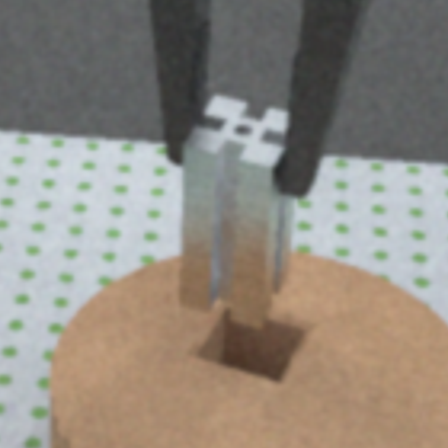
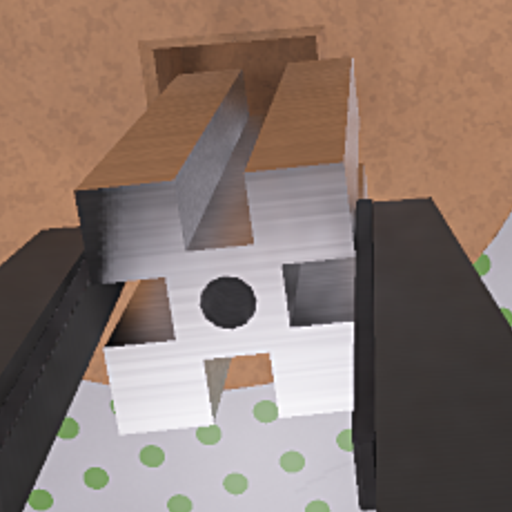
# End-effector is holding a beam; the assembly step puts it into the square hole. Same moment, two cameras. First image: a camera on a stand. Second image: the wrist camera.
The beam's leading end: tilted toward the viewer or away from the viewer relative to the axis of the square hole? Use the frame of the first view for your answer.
away
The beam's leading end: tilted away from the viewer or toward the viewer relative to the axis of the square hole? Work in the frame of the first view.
away
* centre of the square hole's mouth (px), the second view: (243, 124)
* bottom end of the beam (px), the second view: (276, 150)
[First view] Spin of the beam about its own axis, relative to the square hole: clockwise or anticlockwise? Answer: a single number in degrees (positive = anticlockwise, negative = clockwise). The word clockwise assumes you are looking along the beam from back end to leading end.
+1
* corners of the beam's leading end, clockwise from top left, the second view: (178, 74), (352, 56), (371, 222), (204, 240)
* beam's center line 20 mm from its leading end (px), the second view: (260, 200)
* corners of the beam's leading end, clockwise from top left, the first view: (208, 253), (288, 275), (261, 328), (178, 305)
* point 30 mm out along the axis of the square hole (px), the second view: (212, 204)
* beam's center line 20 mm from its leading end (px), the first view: (238, 224)
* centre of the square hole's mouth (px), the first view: (252, 339)
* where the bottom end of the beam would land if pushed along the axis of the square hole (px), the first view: (231, 332)
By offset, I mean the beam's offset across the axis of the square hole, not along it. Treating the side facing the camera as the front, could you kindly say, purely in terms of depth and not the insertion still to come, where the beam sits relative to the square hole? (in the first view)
Behind it
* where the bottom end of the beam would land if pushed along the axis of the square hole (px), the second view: (284, 120)
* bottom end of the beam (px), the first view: (234, 290)
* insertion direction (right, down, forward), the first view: [0.00, 0.83, 0.56]
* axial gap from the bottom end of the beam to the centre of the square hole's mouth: 13 mm
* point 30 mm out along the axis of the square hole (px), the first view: (260, 238)
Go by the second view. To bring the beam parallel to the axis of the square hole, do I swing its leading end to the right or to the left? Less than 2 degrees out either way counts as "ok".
ok
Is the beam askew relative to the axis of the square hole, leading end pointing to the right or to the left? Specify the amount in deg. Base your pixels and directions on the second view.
right, 1 degree
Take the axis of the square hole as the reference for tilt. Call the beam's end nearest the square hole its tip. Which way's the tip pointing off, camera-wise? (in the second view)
Away from the camera.
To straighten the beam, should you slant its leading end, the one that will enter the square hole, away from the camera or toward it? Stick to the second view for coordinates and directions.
toward
